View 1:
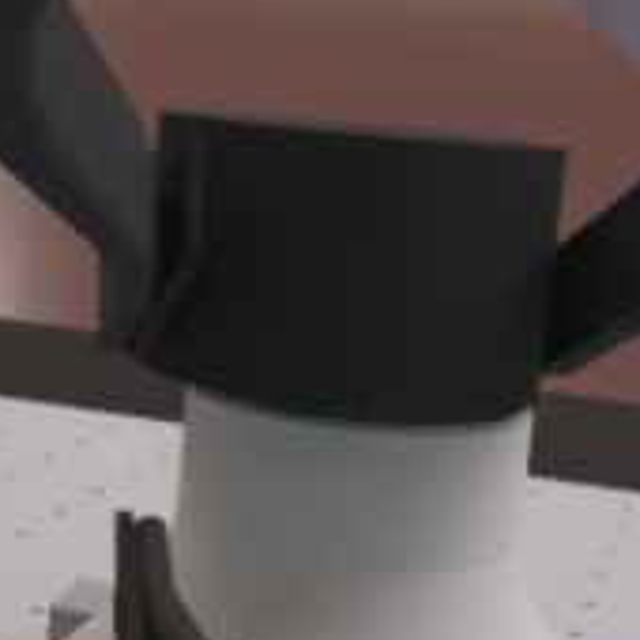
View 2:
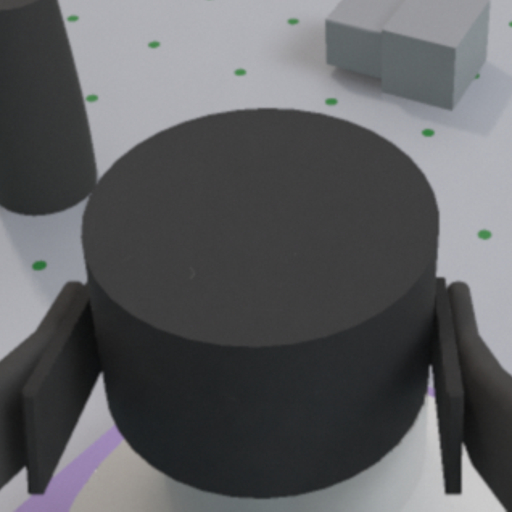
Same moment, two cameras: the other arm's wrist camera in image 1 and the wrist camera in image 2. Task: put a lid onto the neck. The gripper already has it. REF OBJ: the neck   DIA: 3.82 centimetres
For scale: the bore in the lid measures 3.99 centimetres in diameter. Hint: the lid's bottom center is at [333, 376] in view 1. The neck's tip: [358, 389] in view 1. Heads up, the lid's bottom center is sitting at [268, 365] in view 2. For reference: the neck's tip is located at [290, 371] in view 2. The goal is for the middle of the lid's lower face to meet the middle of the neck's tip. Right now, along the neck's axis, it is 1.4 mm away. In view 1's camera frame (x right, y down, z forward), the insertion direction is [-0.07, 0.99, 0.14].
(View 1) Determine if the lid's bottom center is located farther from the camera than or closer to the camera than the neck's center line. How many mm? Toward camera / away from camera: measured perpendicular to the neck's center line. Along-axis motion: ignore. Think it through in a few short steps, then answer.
View 1: bottom at [333, 376], neck at [358, 389]
View 2: bottom at [268, 365], neck at [290, 371]
Let g be the gap along the axis, d the offset away from view 1's camera, and s the offset to the right in view 1
s ≈ -2.8 mm
In view 1 it looks 1.2 mm out along the axis: 0.98 g + 0.18 d = 1.2
In view 2 it looks 1.0 mm out along the axis: 0.66 g + 0.7 d - 0.26 s = 1.0
Solving: g = 1.4 mm, d = -0.9 mm
=> closer, 0.9 mm
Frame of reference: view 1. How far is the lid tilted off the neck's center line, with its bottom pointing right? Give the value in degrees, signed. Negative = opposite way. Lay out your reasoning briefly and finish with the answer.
Bottom at [333, 376]
20 mm back along its center line: [353, 197]
If it were straight, that would be at [350, 197]
The difference has a component of 2.8 px right
At about 9.21 px/mm, that's 2.8 / 9.21 = 0.3 mm
Its top leans asin(0.3 / 20) = 1° that way, so its bottom points left
=> -1
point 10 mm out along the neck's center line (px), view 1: [366, 301]
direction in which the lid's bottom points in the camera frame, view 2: [-0.02, 0.79, 0.61]
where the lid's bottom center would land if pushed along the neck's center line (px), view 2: [268, 372]
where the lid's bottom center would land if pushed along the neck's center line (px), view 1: [332, 388]
